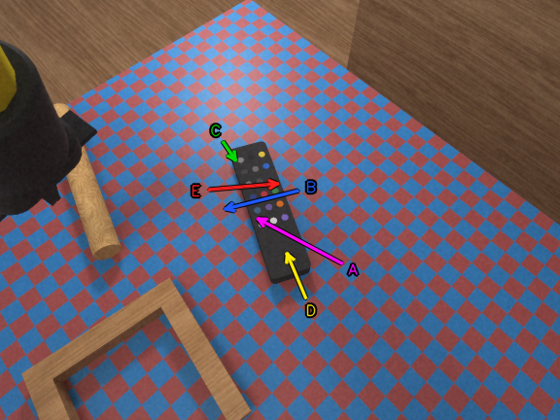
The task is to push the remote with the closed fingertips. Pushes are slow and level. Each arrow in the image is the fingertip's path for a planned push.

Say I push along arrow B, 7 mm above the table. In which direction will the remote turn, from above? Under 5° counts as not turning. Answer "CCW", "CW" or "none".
CCW
